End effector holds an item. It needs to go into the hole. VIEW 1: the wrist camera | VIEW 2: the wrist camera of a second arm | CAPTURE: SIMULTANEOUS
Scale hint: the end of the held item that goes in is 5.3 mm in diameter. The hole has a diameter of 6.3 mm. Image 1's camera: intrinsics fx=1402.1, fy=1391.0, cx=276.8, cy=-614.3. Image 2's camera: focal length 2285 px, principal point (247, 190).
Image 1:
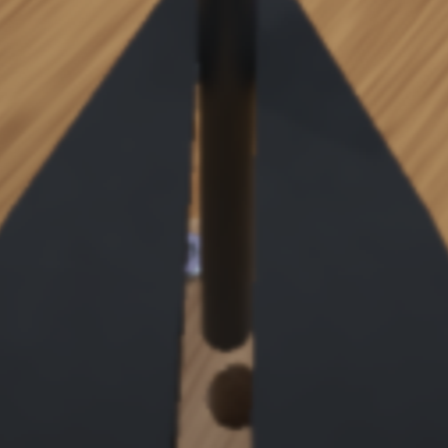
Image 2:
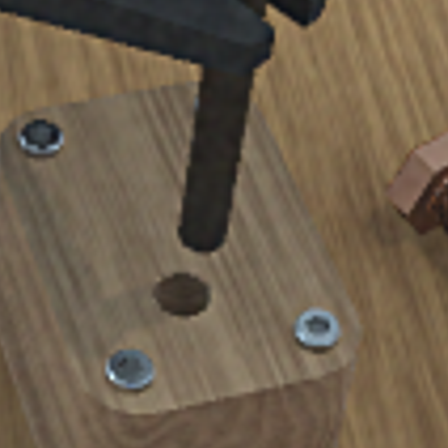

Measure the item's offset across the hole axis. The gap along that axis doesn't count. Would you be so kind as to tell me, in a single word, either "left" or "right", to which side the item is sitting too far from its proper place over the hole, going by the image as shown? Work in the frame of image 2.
right
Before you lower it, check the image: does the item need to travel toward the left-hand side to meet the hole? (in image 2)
Yes
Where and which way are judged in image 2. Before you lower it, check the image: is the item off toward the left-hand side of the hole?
No
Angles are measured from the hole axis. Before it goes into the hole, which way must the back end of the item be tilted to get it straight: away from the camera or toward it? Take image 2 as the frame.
The back end must be tilted 3.6° away from the camera.
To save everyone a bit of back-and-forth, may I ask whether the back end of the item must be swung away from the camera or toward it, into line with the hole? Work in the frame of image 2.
Away
